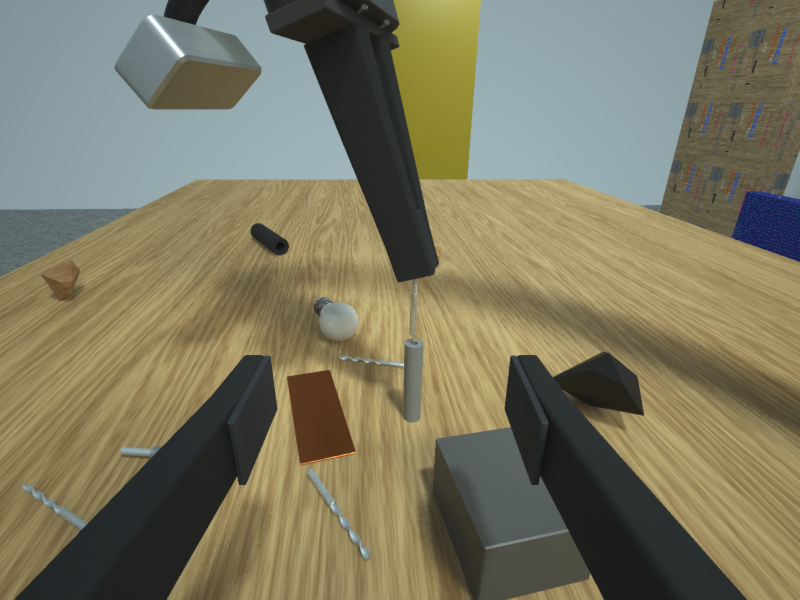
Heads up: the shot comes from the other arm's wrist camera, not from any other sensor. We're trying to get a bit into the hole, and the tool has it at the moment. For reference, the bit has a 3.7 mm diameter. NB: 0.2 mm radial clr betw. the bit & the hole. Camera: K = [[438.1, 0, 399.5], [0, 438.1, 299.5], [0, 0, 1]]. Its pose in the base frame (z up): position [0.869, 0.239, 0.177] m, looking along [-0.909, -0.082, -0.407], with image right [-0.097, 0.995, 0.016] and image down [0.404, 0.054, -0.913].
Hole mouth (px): x=414, y=343
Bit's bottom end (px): x=412, y=334
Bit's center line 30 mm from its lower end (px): x=414, y=285
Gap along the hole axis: 5.5 mm
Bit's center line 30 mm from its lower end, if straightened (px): x=414, y=285
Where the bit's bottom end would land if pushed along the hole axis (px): x=412, y=343
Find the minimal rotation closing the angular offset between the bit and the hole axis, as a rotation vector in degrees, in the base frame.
[0, 0, 0]
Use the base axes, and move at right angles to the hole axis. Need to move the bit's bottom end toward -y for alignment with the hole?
No
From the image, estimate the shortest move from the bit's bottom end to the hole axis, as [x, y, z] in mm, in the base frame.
[-0.2, 1.0, 0.0]
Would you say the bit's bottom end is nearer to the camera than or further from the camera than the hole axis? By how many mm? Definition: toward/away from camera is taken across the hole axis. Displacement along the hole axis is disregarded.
Nearer, 0.1 mm
